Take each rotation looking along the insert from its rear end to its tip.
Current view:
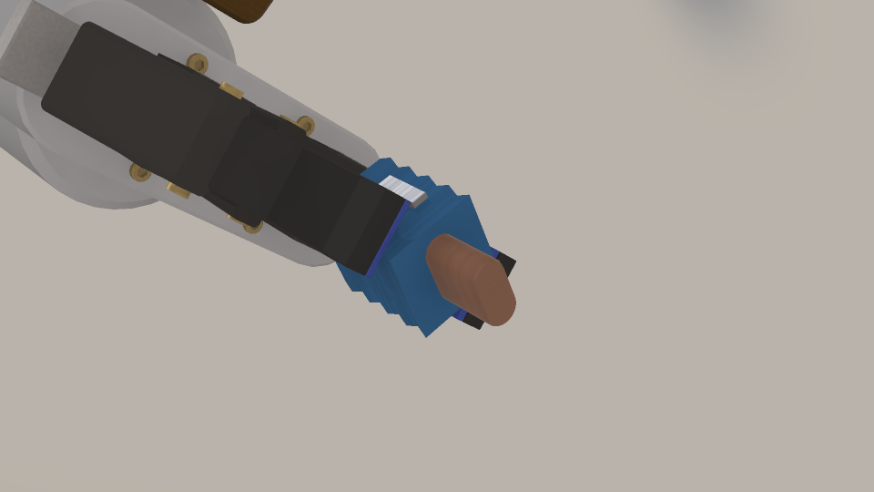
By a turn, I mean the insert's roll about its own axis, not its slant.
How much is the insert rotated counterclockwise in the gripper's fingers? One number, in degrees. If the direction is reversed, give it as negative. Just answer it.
30
